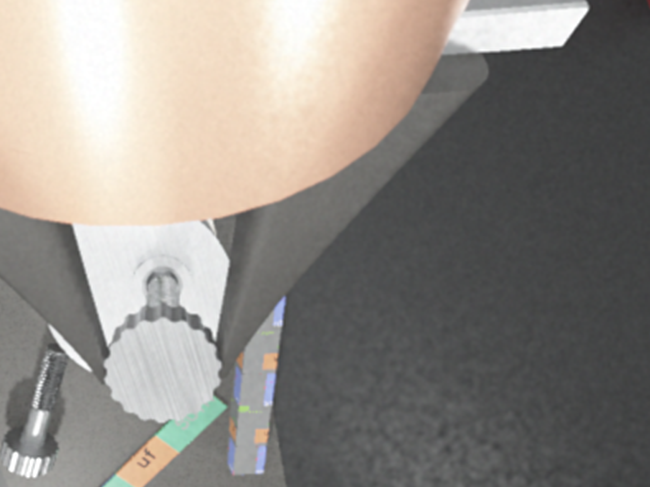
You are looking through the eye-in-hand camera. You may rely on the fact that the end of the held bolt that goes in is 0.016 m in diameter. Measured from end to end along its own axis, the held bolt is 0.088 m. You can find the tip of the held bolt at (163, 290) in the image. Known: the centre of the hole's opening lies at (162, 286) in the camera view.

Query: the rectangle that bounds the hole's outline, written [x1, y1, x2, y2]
[145, 270, 178, 302]
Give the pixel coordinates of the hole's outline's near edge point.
(160, 270)
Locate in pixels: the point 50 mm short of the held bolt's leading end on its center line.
(162, 329)
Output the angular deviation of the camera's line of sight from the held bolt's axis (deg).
18 degrees
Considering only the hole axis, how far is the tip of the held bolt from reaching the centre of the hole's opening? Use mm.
Unclear at this size: probably 0 to 17 mm. A closer look would help.
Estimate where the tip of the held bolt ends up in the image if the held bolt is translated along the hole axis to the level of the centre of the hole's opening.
(162, 284)
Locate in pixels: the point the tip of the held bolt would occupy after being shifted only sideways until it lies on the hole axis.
(162, 292)
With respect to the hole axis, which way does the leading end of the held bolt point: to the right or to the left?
right
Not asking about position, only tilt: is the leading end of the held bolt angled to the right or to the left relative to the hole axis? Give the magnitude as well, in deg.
right, 2 degrees
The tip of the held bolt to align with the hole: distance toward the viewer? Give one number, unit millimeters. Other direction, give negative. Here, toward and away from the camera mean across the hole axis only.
-0.8
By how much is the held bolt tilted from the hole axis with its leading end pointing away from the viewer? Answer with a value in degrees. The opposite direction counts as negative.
1
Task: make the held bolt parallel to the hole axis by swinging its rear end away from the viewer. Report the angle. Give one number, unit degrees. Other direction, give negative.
1
